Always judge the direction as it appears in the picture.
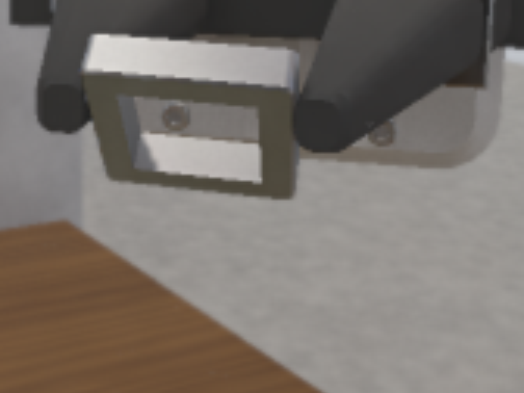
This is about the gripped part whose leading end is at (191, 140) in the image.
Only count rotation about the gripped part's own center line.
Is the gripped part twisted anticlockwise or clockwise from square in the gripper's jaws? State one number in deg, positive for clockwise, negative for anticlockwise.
3
